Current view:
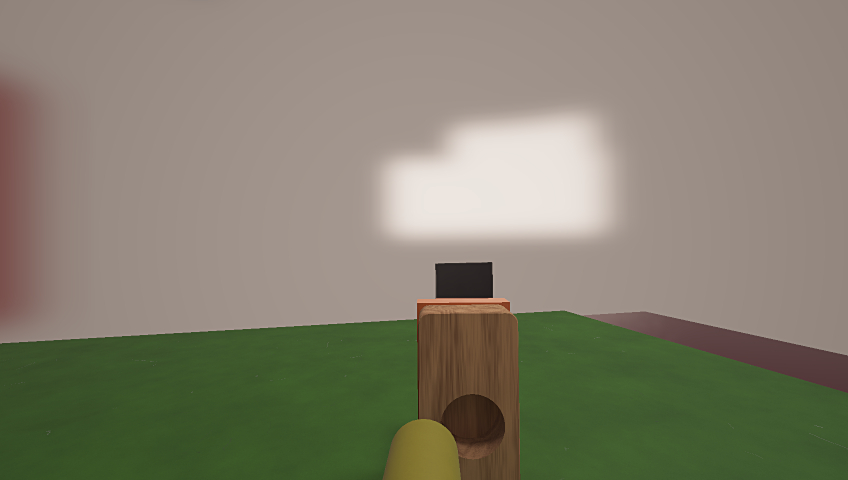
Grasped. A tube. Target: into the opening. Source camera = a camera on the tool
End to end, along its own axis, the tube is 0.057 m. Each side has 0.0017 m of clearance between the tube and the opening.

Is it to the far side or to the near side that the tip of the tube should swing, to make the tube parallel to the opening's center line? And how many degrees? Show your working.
If it were straight, the tube would be seen about 30° from end-on
It's seen about 28° from end-on
Its rear end leans 30 - 28 = 2° to the near side, so its tip points to the far side
Final answer: near side, 2°
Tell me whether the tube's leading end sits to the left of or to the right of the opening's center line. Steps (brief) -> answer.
Tip at (423,453), opening at (472,426)
Gap along the axis ≈ 28.2 mm
Pushed straight in, it lands at (424,424)
Its miss has a component of 47.8 px left
Scale that way ≈ 1.82 px/mm
Offset = 47.8 / 1.82 = 26.3 mm
Final answer: left
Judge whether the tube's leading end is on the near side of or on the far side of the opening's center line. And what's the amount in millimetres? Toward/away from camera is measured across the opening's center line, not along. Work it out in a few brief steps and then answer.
Tip at (423,453), opening at (472,426)
Gap along the axis ≈ 28.2 mm
Pushed straight in, it lands at (424,424)
Its miss has a component of 7.9 px to the near side
Scale that way ≈ 1.84 px/mm
Offset = 7.9 / 1.84 = 4.3 mm
Final answer: near side, 4.3 mm
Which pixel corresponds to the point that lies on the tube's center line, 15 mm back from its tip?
(422,472)
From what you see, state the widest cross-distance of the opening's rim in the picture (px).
65 px
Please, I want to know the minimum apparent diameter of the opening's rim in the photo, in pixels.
64 px
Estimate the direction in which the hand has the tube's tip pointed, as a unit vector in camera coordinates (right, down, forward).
[0.03, 0.05, 1.00]
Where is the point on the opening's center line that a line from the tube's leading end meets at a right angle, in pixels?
(480,456)
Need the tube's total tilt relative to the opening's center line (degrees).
2°
